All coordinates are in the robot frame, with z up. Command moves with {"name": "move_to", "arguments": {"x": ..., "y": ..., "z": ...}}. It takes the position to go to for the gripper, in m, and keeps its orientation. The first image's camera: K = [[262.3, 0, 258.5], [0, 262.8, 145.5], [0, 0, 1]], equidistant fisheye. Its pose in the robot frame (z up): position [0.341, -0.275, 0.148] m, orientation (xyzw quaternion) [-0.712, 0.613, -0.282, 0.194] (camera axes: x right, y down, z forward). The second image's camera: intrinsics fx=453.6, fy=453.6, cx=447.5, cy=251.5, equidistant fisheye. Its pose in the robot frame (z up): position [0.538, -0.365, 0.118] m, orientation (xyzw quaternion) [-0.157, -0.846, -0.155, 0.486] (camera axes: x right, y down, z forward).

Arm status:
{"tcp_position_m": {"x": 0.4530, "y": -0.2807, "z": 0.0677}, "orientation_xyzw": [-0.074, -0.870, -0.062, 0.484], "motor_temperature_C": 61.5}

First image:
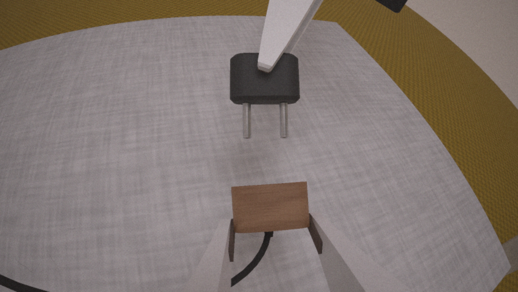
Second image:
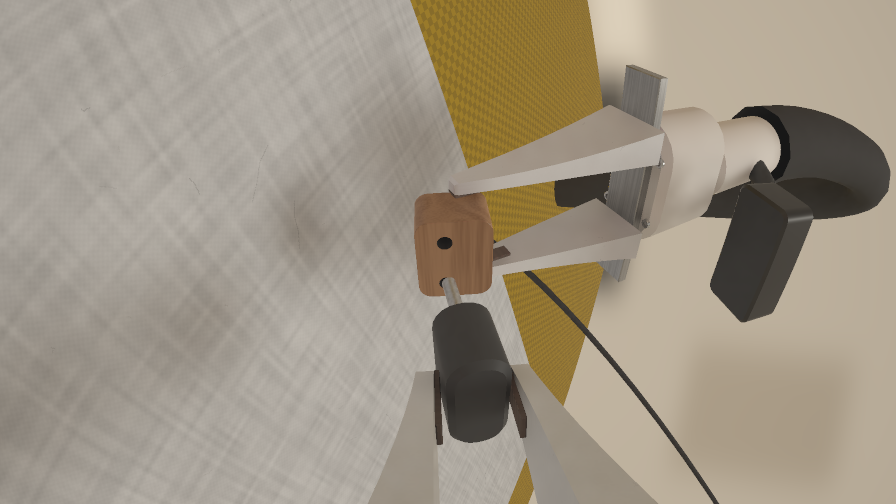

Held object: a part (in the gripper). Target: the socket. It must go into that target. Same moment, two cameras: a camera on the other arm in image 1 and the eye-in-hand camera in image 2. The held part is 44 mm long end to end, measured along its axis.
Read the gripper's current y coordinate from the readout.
-0.2807
